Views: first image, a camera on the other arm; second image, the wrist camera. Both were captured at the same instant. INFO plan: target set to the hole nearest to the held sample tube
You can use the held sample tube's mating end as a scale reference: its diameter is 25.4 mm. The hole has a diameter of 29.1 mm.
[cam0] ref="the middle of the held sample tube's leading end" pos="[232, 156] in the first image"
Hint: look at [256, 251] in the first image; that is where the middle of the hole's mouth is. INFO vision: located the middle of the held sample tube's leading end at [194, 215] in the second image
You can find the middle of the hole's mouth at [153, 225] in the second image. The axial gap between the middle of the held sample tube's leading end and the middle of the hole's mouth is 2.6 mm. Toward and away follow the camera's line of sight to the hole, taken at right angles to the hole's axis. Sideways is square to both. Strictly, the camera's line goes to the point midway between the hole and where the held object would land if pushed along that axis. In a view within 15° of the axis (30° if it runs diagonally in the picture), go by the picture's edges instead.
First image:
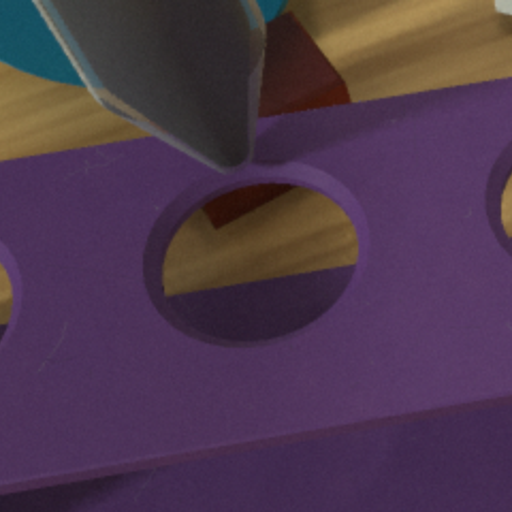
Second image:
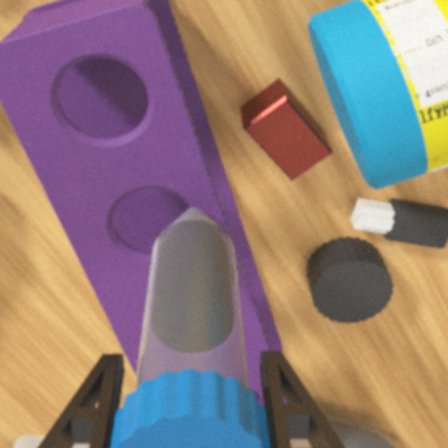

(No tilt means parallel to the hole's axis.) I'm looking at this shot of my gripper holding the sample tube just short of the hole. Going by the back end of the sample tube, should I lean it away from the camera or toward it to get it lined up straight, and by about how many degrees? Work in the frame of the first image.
Toward the camera, 2°

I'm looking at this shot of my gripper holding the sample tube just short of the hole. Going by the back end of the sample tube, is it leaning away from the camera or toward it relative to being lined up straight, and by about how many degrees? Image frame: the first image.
Away from the camera, 2°

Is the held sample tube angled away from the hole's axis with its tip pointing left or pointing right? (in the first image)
Right

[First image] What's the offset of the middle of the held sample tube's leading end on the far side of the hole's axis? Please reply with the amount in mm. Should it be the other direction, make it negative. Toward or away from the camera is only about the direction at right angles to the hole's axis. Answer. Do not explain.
15.7

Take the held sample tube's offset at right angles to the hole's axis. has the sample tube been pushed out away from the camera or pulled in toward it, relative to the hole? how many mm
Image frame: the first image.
pushed out away from the camera, 15.7 mm
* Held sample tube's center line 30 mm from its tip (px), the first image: [153, 9]
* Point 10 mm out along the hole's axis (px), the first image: [237, 209]
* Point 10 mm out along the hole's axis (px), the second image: [151, 243]
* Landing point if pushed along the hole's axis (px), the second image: [194, 210]
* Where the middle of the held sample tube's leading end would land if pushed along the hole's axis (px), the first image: [237, 167]
